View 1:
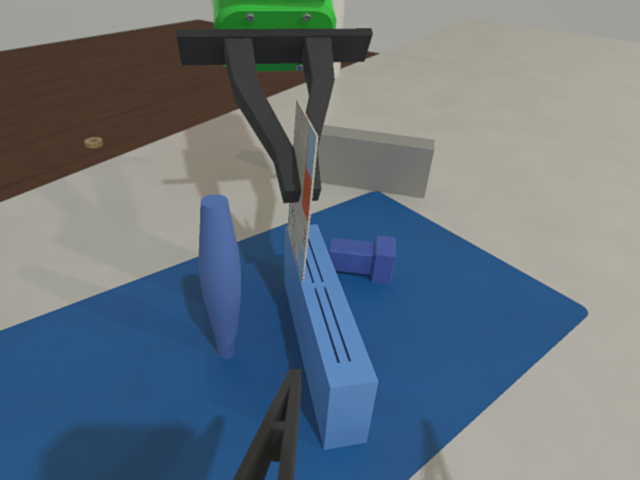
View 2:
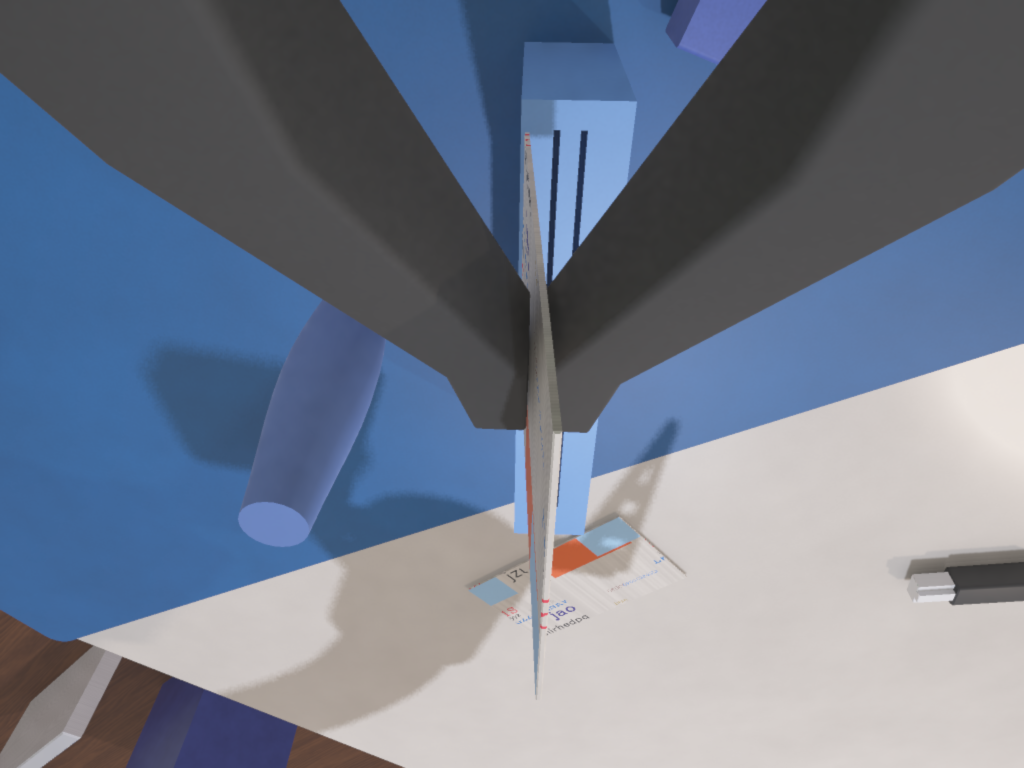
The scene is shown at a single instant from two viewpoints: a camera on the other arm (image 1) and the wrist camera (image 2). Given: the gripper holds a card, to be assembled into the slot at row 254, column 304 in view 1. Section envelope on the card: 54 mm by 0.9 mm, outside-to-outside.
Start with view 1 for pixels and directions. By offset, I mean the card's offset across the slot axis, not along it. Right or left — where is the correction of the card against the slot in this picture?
Right
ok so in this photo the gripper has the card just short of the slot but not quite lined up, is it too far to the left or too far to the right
too far to the left
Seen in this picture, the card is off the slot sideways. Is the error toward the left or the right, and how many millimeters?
Toward the left, 6 mm
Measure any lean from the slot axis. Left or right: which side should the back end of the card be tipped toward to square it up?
Left
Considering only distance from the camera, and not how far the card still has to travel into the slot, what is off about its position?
It is too close to the camera
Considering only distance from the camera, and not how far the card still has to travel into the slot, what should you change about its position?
Move it farther from the camera
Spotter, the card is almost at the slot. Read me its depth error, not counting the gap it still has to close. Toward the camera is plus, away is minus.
+1 mm
